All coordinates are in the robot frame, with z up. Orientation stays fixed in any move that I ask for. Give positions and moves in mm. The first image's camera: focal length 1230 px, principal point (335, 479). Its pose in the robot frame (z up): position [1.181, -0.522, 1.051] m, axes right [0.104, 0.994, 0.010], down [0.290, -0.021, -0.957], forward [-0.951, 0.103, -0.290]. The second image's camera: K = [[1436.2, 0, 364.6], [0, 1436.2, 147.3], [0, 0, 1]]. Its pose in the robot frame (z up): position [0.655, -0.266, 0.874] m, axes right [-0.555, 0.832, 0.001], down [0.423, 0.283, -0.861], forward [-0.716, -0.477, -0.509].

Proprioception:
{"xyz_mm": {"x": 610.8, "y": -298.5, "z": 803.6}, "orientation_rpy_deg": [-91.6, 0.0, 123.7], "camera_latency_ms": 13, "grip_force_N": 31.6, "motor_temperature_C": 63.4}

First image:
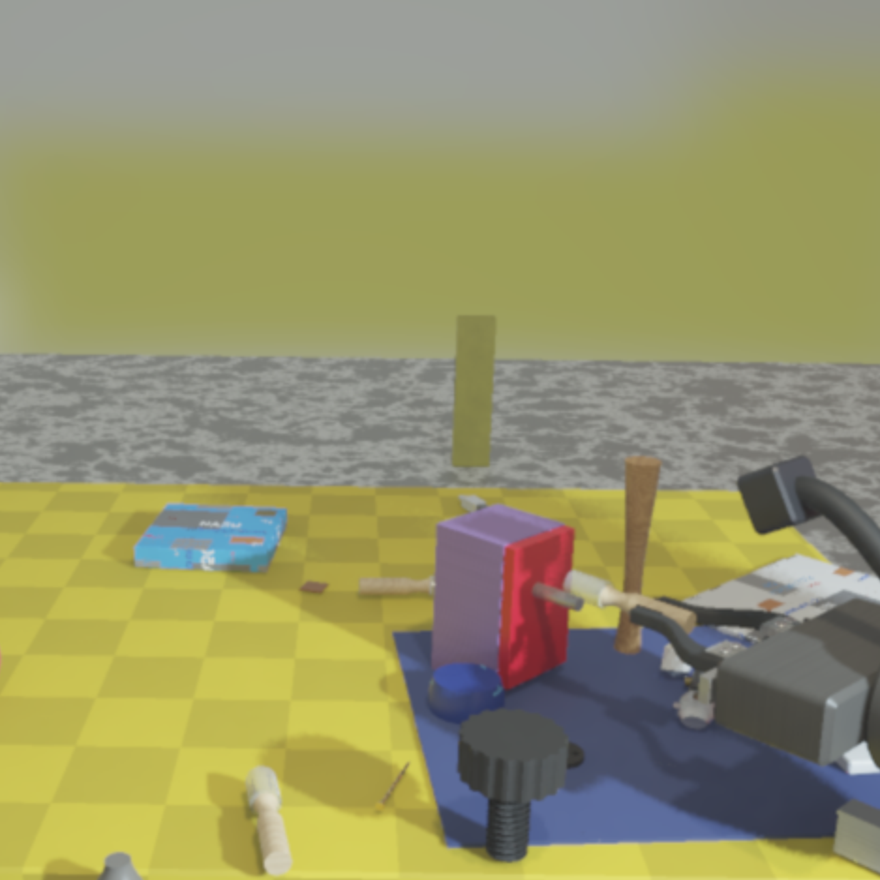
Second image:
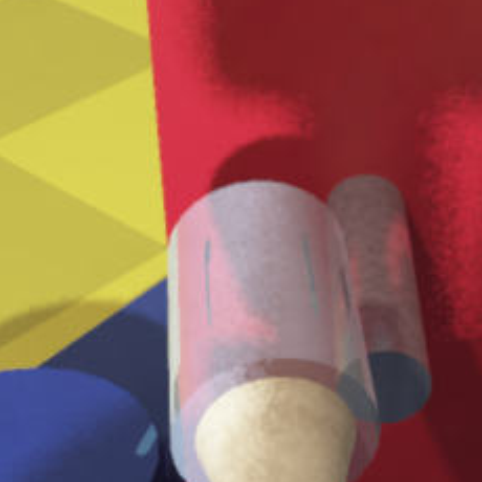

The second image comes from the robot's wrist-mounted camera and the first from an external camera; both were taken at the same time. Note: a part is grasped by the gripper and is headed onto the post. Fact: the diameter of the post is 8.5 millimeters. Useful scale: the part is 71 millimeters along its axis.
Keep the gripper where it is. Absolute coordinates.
{"x": 610.8, "y": -298.5, "z": 803.6}
